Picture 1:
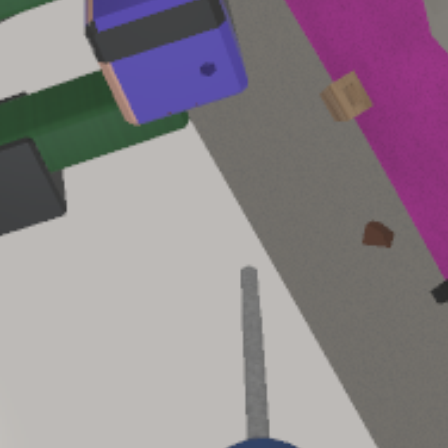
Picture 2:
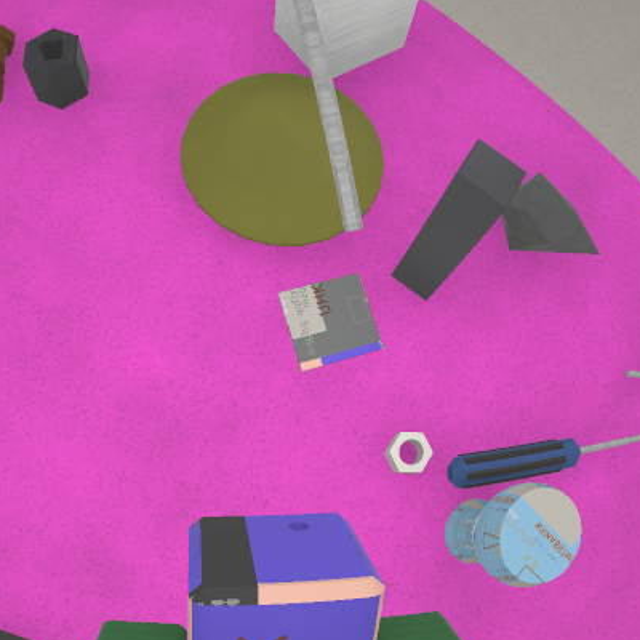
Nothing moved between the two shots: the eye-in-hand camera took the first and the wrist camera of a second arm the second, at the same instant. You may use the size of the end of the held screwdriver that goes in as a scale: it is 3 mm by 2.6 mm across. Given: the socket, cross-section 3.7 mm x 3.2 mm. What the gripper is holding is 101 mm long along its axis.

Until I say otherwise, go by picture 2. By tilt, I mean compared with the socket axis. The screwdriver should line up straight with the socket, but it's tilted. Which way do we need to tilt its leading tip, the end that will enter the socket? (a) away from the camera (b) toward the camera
b

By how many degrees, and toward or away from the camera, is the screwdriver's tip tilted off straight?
5.0 degrees, away from the camera.

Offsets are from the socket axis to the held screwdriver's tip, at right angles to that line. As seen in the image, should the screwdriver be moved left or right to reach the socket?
Left

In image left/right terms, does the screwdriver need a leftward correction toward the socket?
Yes

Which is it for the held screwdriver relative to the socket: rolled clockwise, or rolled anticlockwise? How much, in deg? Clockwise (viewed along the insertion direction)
Can't tell exactly from this view: probably between 34.0° clockwise and 3.0° anticlockwise. A closer look or another angle would help.
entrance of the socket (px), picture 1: (207,69)
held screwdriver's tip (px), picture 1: (248,271)
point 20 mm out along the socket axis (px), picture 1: (219,132)
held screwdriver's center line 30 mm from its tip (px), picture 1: (256,403)
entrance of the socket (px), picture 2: (299,526)
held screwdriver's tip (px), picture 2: (353,230)
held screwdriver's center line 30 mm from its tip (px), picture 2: (313,41)
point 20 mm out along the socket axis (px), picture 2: (305,411)
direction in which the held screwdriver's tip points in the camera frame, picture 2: [0.20, 0.98, 0.07]
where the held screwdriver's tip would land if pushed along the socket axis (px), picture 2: (341,525)
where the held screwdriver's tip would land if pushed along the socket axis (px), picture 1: (216,96)
